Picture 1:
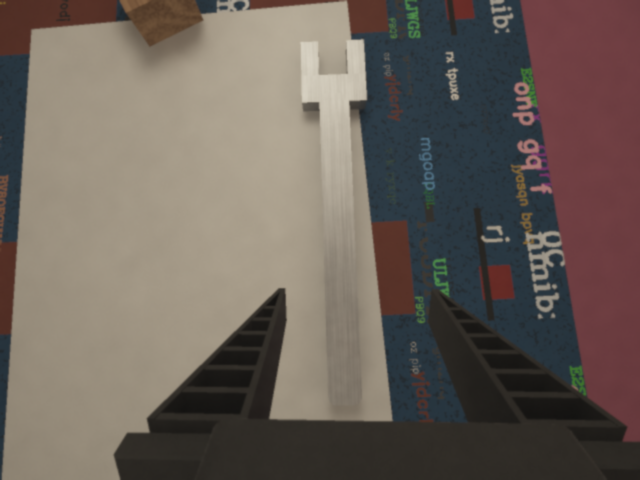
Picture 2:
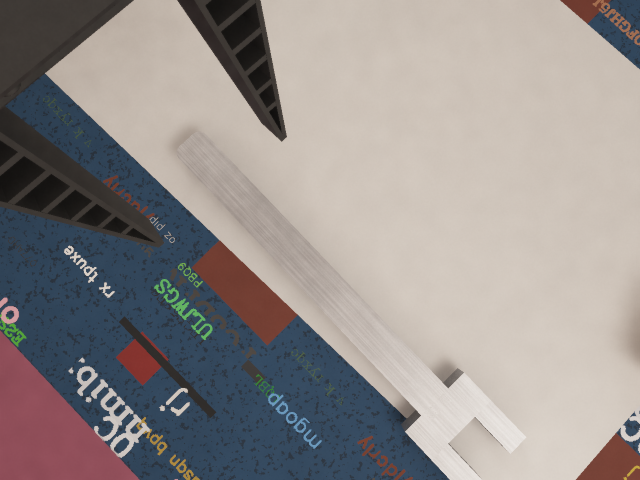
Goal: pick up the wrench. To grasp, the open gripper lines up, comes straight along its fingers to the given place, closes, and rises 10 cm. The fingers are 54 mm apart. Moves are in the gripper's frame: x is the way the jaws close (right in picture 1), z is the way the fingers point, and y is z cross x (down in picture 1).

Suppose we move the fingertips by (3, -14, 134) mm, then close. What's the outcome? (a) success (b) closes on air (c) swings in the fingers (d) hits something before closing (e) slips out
a

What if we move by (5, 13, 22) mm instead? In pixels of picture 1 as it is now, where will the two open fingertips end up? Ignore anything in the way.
(303, 305) and (424, 306)

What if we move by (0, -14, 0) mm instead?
(284, 271) and (433, 272)

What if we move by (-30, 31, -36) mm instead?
(180, 447) and (351, 451)

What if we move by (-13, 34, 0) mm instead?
(256, 377) and (388, 379)

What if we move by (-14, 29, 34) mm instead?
(268, 320) and (378, 322)

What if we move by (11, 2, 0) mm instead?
(314, 308) and (457, 310)

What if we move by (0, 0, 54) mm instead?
(297, 251) and (402, 252)

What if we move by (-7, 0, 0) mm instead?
(267, 304) and (410, 305)
